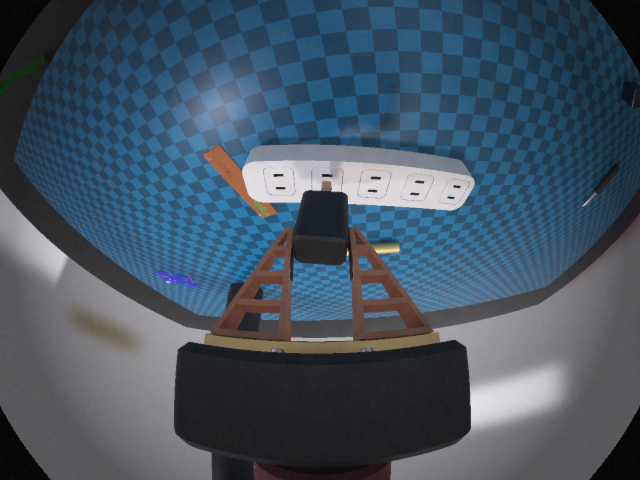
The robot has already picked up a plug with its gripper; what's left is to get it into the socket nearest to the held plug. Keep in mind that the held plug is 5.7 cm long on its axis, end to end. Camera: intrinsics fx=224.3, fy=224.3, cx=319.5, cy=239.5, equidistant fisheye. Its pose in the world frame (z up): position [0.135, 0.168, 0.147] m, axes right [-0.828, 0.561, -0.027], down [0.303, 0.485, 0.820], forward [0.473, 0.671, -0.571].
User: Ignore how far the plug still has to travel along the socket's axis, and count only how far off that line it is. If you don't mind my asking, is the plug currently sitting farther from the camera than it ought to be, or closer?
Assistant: closer

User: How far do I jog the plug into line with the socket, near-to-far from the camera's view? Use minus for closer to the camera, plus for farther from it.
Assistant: +1.6 mm
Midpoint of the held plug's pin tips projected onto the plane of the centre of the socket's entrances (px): (326, 180)
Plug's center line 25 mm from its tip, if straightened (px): (326, 216)

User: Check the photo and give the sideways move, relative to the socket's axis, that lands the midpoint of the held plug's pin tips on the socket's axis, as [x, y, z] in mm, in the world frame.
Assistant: [0.8, 1.3, 0.0]

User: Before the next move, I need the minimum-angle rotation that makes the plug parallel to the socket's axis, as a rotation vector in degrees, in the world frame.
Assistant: [-8, 1, 0]
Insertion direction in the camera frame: [0.03, -0.82, 0.57]
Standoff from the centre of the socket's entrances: 9.2 mm
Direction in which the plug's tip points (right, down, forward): [0.09, -0.74, 0.67]

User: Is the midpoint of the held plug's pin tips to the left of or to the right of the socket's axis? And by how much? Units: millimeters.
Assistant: 0.1 mm left

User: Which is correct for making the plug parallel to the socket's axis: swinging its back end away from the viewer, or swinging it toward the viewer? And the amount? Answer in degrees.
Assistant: 7° away

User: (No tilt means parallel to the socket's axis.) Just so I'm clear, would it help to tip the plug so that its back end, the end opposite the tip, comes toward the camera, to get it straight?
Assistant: No
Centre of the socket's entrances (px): (327, 182)
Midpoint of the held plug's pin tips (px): (326, 189)
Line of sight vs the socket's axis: 40°

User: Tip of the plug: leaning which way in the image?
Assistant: Right

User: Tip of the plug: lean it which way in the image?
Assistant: Left
